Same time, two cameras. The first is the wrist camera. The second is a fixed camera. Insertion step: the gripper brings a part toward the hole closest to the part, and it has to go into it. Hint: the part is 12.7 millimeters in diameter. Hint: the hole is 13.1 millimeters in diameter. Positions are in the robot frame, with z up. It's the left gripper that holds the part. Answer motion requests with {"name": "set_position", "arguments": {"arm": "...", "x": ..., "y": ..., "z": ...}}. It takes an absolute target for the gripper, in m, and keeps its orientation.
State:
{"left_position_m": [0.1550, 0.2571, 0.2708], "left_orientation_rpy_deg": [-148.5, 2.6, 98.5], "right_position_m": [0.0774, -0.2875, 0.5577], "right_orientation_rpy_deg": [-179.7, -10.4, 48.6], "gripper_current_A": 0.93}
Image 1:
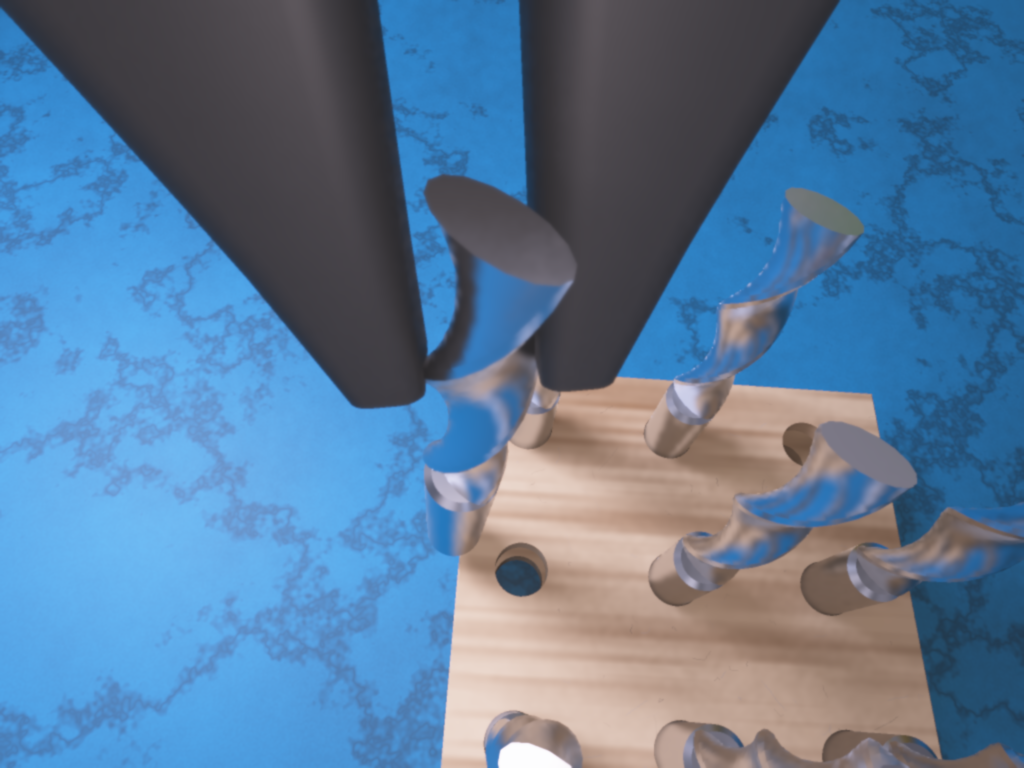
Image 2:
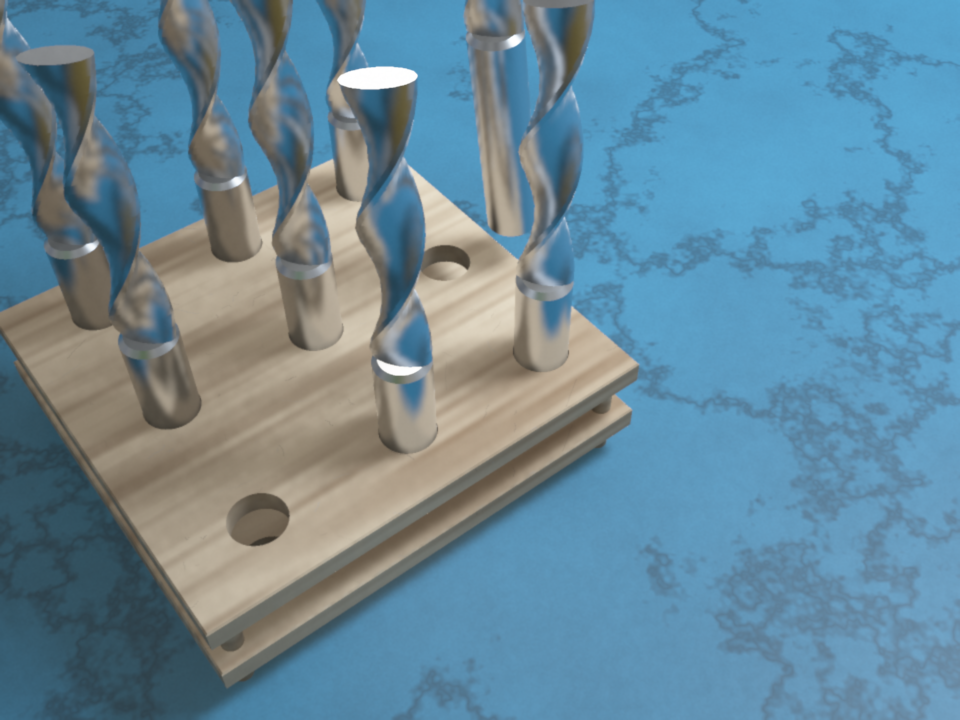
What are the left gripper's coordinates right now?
[0.1550, 0.2571, 0.2708]
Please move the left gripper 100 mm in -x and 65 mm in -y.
{"name": "set_position", "arguments": {"arm": "left", "x": 0.0550, "y": 0.1921, "z": 0.2708}}
